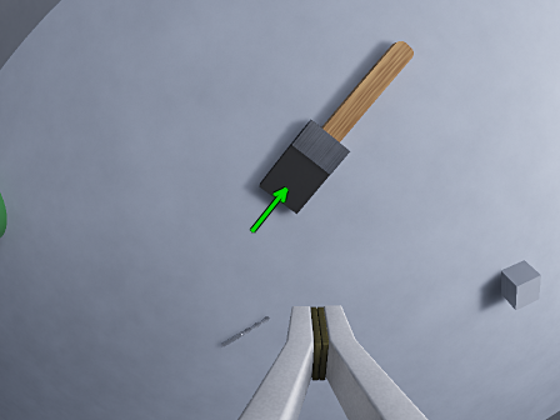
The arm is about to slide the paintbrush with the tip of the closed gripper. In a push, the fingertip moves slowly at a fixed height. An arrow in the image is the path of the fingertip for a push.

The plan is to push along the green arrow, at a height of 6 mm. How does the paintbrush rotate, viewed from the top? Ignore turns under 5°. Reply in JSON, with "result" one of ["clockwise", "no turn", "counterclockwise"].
{"result": "no turn"}
